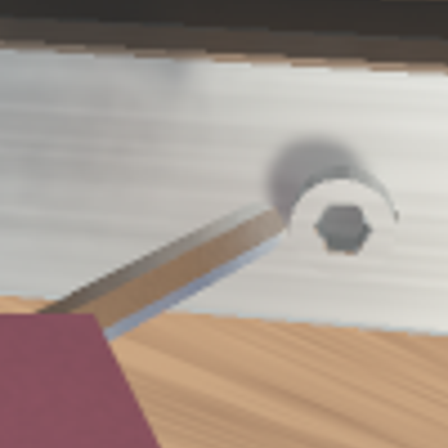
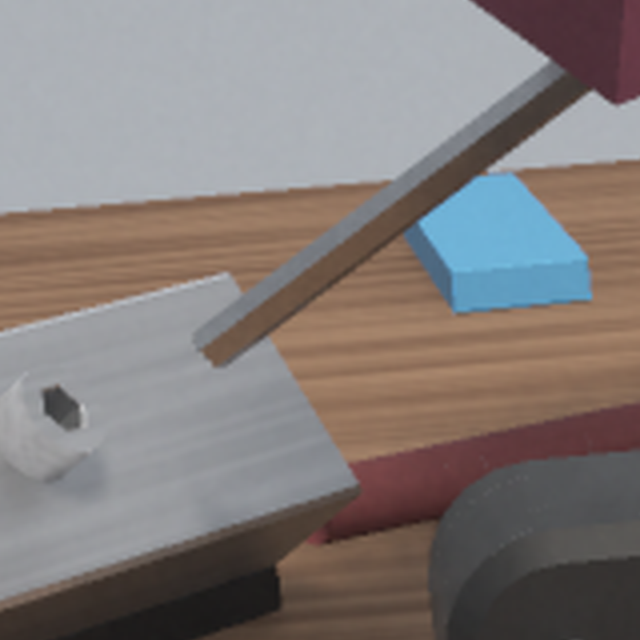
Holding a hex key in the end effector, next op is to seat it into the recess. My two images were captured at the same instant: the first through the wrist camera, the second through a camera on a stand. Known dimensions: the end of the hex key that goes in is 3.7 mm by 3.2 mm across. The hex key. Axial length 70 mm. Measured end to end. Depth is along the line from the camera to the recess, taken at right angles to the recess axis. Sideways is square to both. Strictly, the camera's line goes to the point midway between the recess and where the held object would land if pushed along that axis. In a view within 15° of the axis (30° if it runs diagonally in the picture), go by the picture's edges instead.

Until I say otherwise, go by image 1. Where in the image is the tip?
(264, 224)
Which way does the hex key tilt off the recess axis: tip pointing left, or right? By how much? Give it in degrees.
22 degrees right
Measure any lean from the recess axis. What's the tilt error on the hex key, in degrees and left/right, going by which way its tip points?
22° right
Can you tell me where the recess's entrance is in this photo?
(342, 229)
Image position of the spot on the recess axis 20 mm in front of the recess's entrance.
(335, 303)
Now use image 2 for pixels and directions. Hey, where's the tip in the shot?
(206, 352)
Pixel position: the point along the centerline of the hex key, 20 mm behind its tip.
(407, 200)
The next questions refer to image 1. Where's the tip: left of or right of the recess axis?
left
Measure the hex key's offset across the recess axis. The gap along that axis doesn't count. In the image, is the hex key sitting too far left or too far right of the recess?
Left
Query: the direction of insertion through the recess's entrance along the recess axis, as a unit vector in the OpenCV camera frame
[0.28, -0.10, 0.95]
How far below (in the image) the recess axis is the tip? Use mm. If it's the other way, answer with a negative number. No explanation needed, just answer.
-2.6
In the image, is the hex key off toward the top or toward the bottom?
Top
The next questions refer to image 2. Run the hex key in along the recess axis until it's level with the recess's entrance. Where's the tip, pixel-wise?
(126, 423)
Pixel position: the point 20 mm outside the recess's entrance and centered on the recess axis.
(216, 270)
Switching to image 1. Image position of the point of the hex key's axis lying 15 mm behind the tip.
(165, 277)
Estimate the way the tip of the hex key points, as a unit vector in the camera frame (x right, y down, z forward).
[0.62, -0.12, 0.78]
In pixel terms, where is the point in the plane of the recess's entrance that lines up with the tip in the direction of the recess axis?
(273, 190)
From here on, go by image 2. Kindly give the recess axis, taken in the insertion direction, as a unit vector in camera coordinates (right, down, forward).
[-0.67, 0.44, 0.59]
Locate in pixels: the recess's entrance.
(64, 408)
